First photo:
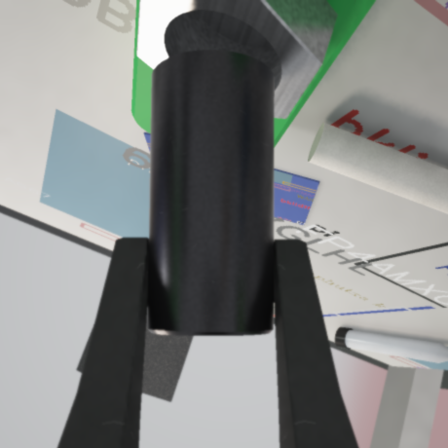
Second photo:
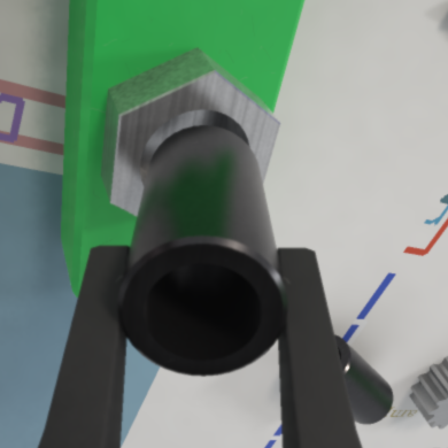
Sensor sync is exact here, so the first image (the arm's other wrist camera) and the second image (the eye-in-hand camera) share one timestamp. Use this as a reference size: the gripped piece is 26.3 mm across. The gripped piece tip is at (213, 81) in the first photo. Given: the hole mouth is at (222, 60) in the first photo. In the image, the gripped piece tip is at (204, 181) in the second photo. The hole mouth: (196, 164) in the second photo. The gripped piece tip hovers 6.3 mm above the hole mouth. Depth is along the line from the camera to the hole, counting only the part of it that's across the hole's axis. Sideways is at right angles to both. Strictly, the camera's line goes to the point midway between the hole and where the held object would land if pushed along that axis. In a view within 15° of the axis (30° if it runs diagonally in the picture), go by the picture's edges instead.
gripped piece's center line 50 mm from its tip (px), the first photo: (210, 313)
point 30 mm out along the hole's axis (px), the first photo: (177, 179)
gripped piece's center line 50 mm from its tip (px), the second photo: (203, 300)
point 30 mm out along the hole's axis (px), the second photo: (238, 240)
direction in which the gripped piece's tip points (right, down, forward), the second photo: [-0.03, -0.54, 0.84]
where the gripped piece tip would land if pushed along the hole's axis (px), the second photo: (196, 167)
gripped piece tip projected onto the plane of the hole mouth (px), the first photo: (222, 57)

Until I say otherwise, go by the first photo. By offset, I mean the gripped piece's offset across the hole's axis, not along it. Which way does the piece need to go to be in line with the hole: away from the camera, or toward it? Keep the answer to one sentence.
It needs to go away from the camera.

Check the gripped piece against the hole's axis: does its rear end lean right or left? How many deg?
right, 19°

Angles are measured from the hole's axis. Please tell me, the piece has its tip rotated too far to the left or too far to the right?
Too far to the left.

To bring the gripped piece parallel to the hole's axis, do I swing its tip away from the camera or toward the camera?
away

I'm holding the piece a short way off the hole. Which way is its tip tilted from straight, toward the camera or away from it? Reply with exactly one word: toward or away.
toward

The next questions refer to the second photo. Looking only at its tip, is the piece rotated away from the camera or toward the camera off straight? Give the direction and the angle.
Away from the camera, 18°

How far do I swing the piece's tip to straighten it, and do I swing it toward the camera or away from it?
18°, toward the camera
